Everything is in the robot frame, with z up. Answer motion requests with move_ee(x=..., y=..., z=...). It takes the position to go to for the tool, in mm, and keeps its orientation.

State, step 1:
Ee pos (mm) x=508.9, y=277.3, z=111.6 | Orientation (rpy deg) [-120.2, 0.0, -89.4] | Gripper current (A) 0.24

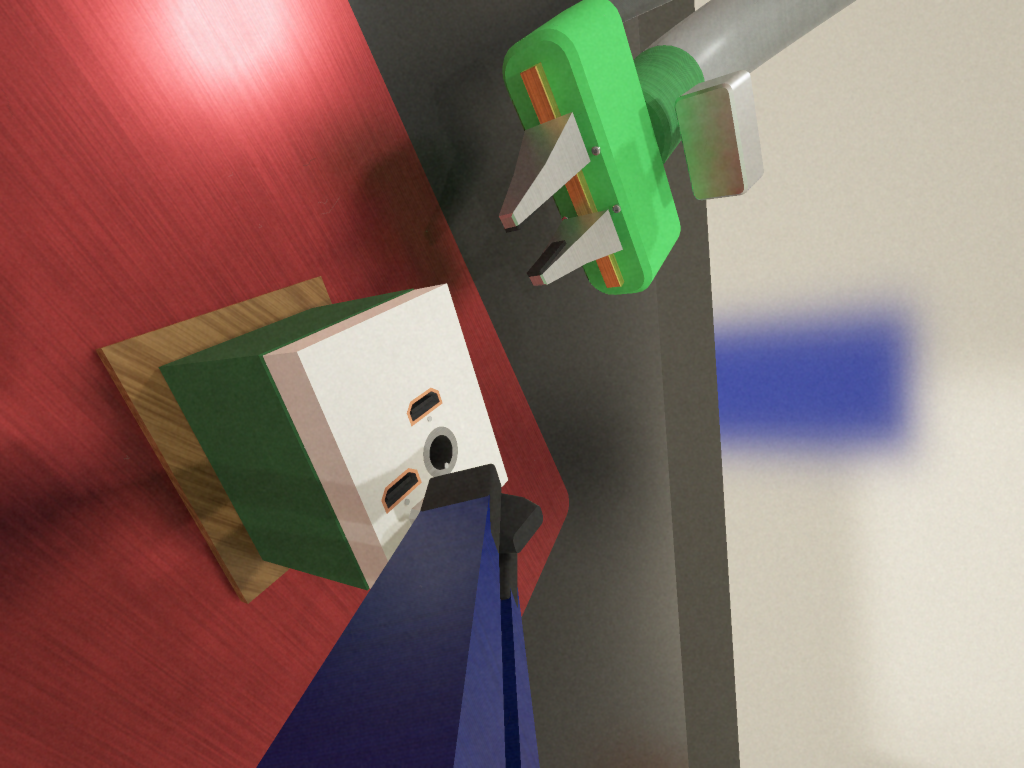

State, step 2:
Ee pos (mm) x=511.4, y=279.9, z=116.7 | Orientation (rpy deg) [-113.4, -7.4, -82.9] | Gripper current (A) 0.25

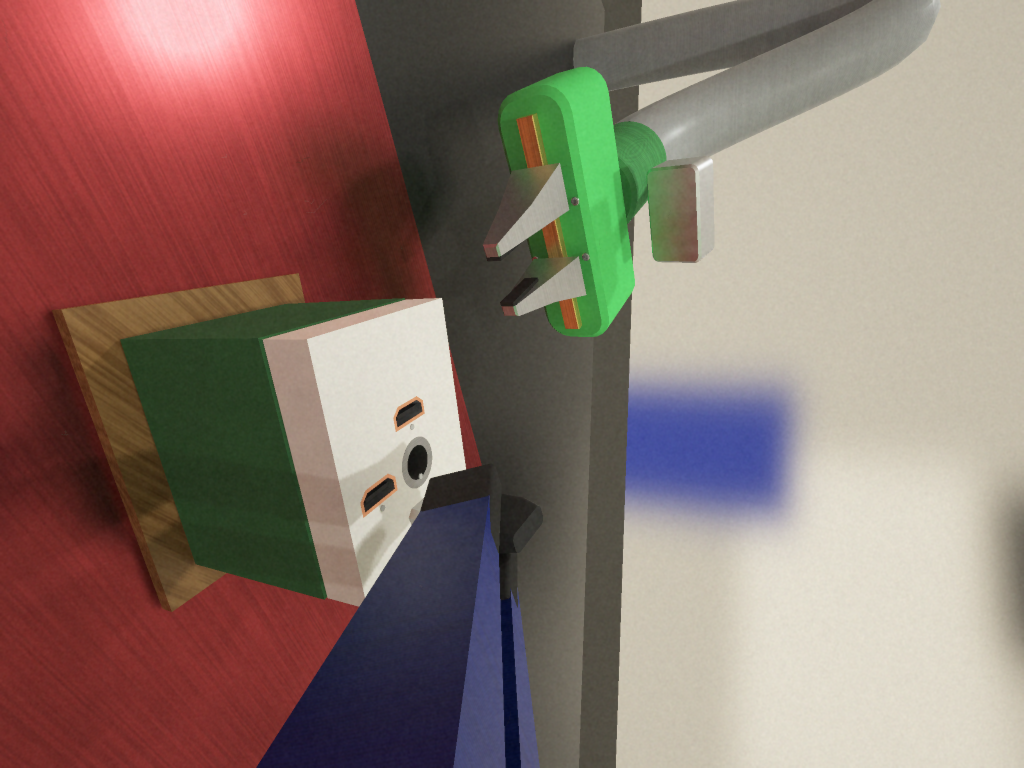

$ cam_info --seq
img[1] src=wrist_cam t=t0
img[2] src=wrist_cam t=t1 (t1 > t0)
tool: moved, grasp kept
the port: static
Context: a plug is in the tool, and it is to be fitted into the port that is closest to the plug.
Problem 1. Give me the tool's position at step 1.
x=508.9, y=277.3, z=111.6
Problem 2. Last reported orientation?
[-113.4, -7.4, -82.9]
